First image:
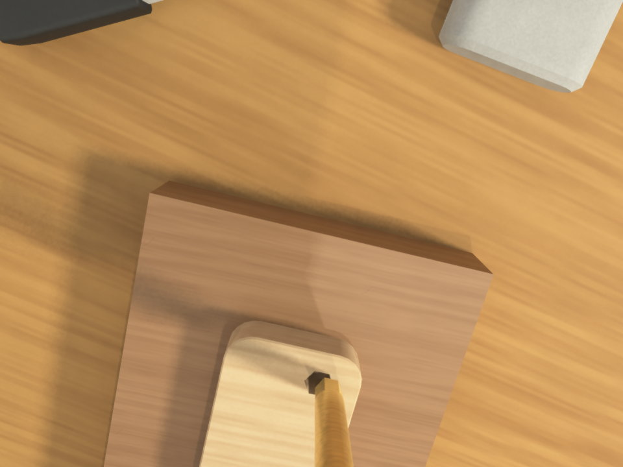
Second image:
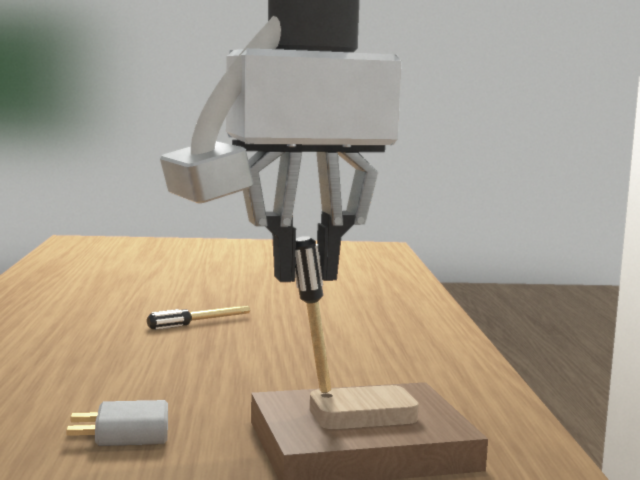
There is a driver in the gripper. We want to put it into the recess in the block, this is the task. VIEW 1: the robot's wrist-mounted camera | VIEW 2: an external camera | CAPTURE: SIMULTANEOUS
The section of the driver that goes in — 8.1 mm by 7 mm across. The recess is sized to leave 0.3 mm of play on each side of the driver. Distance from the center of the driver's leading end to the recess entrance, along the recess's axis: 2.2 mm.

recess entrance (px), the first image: [318, 383]
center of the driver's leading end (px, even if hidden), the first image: [328, 389]
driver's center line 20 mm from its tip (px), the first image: [330, 419]
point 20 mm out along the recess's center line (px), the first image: [320, 426]
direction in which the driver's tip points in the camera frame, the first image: [0.01, -0.06, 1.00]
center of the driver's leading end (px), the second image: [325, 390]
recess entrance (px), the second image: [326, 395]
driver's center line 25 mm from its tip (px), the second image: [320, 355]
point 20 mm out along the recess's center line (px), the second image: [327, 366]
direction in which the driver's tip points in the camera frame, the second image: [0.14, 0.95, 0.28]
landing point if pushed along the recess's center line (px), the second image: [325, 393]
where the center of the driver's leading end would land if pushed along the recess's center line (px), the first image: [328, 385]
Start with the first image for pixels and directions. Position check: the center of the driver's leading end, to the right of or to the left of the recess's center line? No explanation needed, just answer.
right
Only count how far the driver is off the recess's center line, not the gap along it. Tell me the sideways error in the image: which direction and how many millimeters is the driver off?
Right, 3 mm
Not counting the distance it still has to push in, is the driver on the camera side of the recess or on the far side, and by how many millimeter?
On the far side, 1 mm.
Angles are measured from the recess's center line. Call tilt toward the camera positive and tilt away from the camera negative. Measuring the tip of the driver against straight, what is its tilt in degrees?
-11.3°
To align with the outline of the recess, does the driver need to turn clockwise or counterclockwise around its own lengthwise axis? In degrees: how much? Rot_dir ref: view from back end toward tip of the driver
1.8° clockwise
